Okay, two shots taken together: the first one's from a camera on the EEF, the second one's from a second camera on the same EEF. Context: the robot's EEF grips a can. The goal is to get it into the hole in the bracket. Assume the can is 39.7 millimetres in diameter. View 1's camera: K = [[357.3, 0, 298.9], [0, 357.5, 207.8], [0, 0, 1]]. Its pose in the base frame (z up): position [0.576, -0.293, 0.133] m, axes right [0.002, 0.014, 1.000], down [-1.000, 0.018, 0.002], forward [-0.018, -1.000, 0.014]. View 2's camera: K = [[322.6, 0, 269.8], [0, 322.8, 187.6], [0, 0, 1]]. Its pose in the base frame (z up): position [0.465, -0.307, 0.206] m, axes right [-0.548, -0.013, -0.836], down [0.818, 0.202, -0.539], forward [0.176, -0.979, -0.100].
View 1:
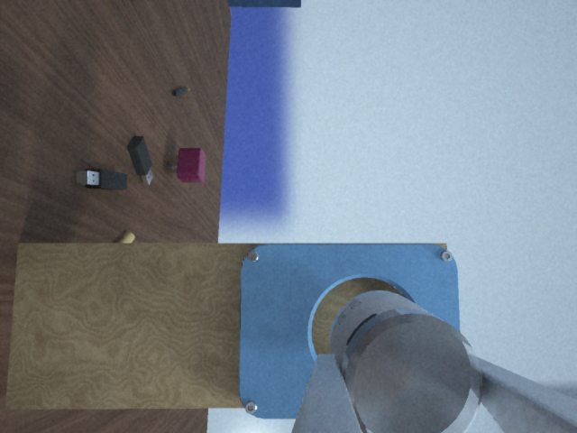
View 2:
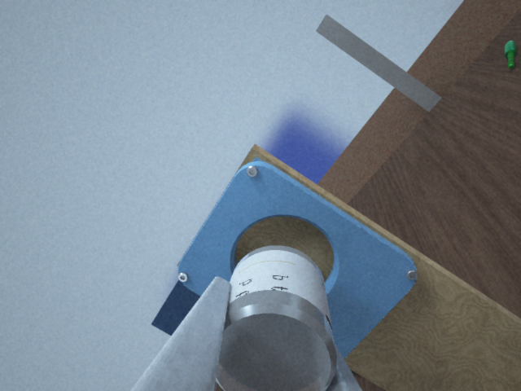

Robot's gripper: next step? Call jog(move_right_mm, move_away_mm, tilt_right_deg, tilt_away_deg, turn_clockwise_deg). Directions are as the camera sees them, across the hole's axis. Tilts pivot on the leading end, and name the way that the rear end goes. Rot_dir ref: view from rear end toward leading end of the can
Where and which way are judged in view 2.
jog(2.1, -0.4, 0, 2, 0)

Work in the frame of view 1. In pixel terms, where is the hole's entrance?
(366, 333)

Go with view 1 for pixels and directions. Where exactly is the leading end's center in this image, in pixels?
(378, 339)

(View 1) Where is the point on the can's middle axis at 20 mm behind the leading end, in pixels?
(392, 357)

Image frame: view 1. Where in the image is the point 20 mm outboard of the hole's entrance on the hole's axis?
(376, 345)

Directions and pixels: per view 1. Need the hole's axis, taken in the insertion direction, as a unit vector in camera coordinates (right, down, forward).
[-0.01, 0.10, 0.99]

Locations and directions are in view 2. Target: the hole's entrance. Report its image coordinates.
(283, 265)

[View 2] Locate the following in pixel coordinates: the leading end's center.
(277, 285)

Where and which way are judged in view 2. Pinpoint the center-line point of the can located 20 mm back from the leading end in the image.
(275, 315)

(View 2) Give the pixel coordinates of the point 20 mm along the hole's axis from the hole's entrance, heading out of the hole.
(282, 290)

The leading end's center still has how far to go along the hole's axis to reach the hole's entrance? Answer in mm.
17 mm

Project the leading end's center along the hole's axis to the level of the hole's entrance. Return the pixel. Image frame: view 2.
(279, 265)

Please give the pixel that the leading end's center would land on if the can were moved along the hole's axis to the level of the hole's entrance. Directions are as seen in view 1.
(369, 329)

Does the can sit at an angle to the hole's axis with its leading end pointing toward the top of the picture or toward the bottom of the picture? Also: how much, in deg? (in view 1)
2.3° up

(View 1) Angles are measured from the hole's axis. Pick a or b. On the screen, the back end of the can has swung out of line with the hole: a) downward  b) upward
a
